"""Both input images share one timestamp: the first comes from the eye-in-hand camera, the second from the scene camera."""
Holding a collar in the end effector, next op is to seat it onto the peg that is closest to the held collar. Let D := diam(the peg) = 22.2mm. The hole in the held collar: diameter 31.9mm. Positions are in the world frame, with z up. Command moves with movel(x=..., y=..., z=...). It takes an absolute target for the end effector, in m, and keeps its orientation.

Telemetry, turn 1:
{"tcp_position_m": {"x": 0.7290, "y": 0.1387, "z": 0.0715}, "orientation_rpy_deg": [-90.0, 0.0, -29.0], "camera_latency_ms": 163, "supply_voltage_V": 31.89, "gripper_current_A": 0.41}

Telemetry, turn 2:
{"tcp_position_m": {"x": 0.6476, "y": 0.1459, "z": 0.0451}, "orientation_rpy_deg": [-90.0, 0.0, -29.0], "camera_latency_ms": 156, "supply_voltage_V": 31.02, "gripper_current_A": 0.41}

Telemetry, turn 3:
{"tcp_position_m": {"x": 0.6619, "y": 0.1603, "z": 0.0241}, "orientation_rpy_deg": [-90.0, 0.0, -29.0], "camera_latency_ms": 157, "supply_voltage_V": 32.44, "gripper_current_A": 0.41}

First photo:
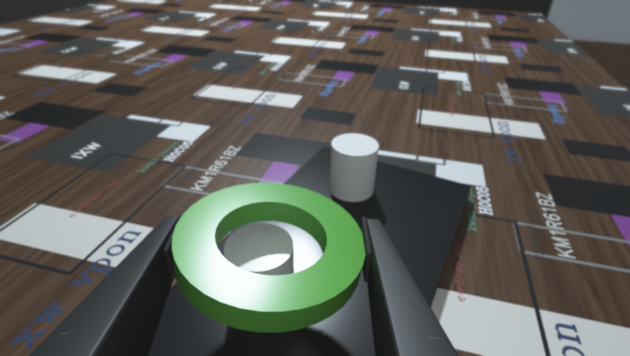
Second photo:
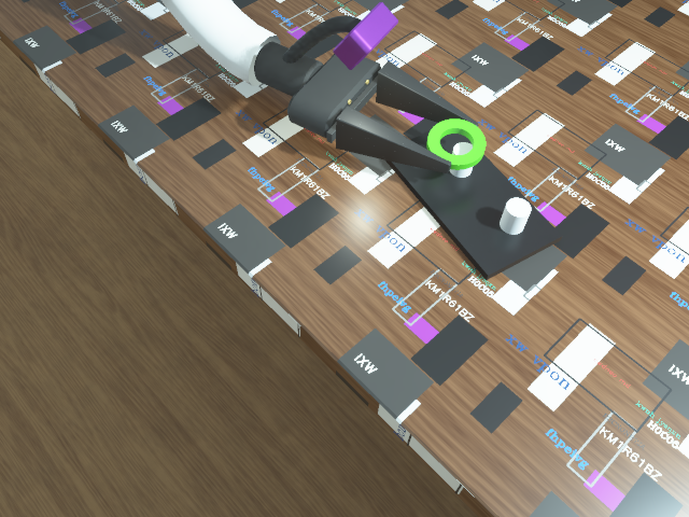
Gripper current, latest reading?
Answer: 0.41 A
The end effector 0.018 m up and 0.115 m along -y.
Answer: movel(x=0.6619, y=0.0453, z=0.0421)
